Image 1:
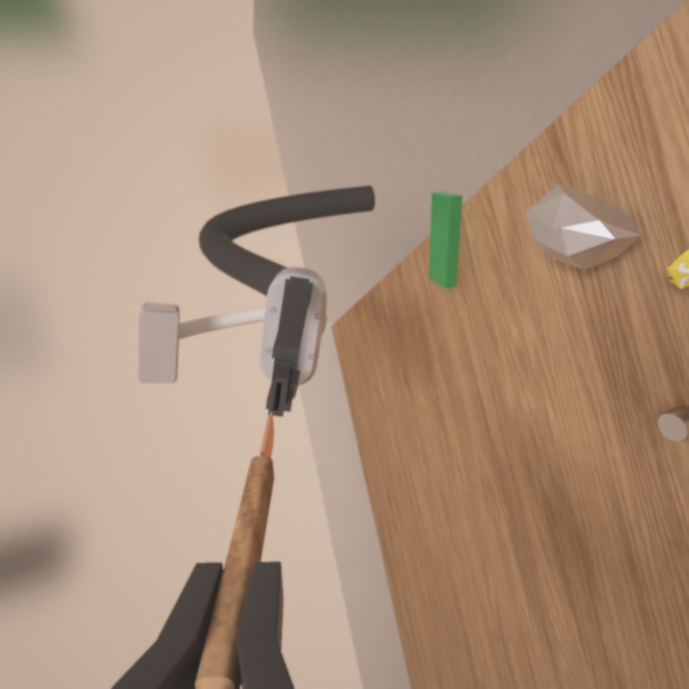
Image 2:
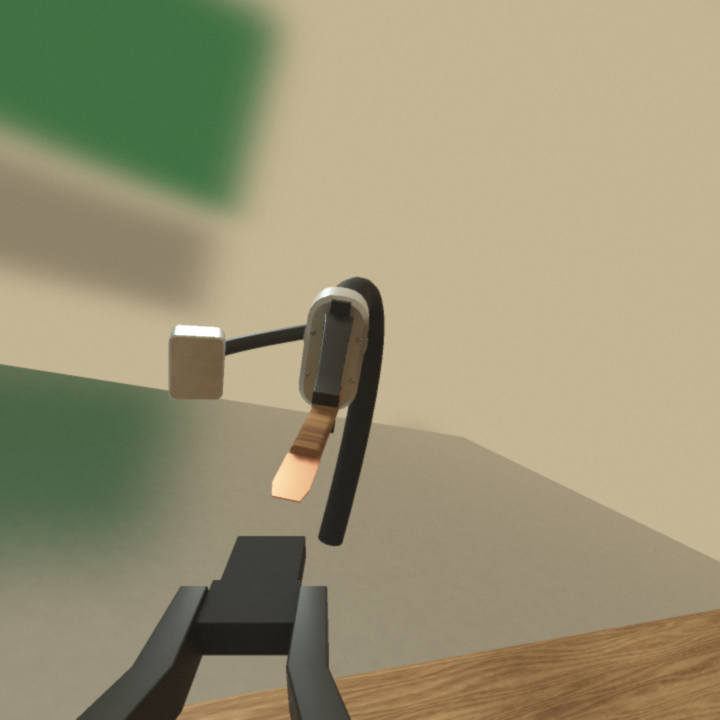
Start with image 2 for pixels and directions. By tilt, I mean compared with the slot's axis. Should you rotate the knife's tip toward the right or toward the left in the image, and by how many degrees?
Toward the right, 6°
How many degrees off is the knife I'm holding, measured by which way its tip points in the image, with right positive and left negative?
-6°
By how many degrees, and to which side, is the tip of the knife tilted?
6° to the left
